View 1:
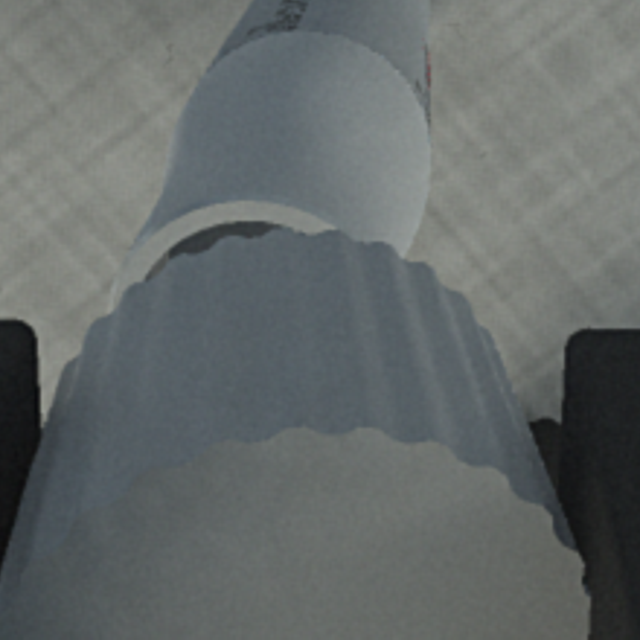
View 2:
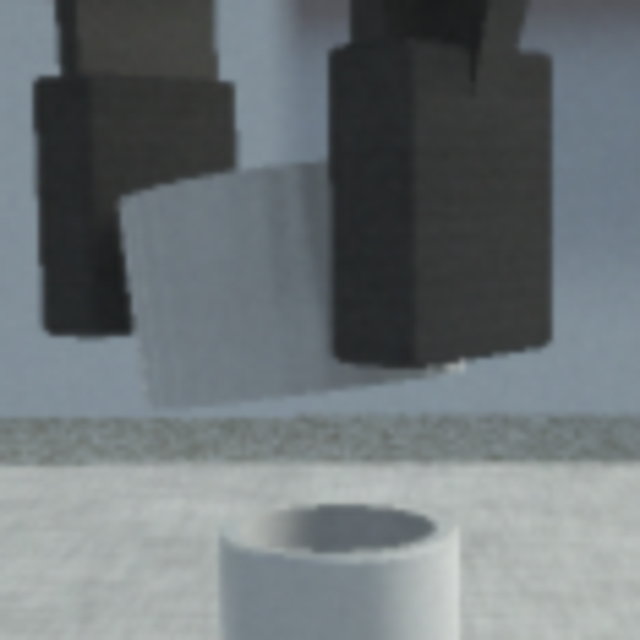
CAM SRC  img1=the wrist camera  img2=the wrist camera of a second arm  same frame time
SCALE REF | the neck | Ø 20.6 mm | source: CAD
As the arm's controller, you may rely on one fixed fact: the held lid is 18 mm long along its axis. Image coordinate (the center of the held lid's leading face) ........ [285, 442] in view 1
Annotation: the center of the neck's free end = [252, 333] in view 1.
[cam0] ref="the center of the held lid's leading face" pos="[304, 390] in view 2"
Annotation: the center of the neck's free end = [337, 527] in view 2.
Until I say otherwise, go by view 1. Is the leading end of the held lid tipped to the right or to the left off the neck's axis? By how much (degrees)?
left, 9 degrees

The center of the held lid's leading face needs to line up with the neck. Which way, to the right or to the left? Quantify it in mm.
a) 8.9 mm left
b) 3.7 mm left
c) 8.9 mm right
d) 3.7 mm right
b
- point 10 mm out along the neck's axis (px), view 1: [226, 423]
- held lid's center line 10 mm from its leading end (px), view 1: [291, 571]
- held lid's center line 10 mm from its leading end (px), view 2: [289, 276]
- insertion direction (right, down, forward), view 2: [0.02, 0.99, 0.12]
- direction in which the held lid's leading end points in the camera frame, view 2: [0.13, 0.99, 0.01]
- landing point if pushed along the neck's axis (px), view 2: [306, 520]
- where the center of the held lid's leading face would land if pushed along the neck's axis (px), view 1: [306, 335]

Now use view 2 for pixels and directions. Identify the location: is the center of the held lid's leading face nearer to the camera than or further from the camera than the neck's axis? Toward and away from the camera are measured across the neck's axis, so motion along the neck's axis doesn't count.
further

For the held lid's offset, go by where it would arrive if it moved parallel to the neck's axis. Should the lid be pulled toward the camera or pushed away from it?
pulled

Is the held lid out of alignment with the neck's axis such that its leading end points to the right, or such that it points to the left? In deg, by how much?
right, 6 degrees

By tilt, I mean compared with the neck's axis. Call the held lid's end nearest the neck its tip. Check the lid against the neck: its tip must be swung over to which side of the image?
Left
